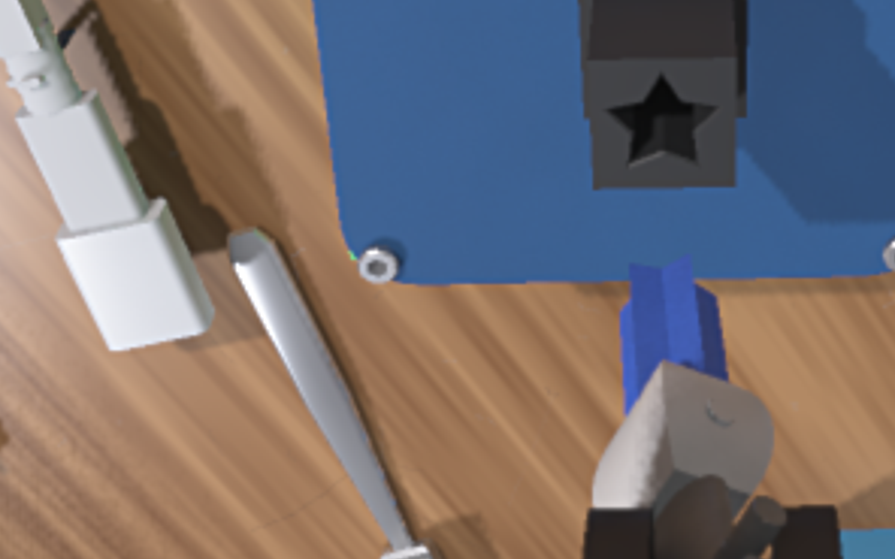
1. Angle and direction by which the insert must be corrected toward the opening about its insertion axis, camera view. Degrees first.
28° counterclockwise

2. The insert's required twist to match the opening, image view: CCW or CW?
CCW

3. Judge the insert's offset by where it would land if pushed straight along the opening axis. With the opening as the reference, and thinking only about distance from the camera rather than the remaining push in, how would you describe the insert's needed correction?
Closer to the camera

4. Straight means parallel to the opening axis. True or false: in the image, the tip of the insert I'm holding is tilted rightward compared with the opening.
False

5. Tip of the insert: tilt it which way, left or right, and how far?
4° to the right
